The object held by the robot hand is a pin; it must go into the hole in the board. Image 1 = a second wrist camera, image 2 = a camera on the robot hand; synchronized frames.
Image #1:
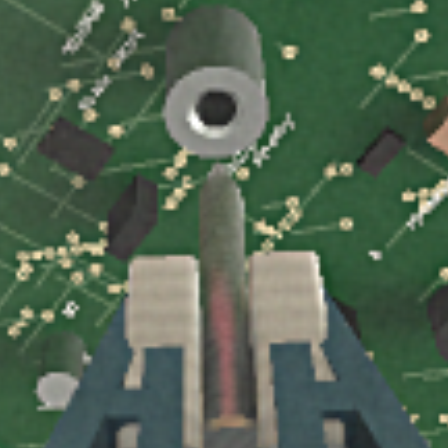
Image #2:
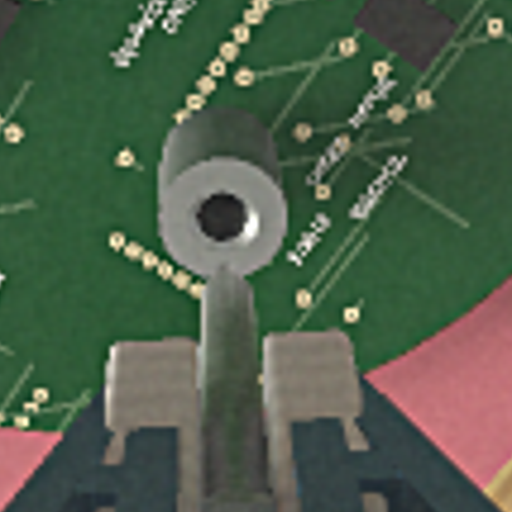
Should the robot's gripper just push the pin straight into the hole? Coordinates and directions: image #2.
Yes. It's lined up and straight, so slide it straight in.
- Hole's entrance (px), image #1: [215, 113]
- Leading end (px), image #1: [218, 164]
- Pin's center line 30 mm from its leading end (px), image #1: [227, 372]
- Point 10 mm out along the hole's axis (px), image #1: [218, 164]
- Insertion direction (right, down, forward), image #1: [0.06, -0.53, 0.85]
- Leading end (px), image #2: [225, 267]
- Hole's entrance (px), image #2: [223, 220]
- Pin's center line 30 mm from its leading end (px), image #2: [236, 468]
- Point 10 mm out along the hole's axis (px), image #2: [225, 267]
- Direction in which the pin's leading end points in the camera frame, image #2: [0.00, -0.51, 0.86]
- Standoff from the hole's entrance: 10.0 mm
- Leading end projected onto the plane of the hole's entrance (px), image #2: [222, 220]
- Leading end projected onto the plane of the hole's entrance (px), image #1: [216, 113]
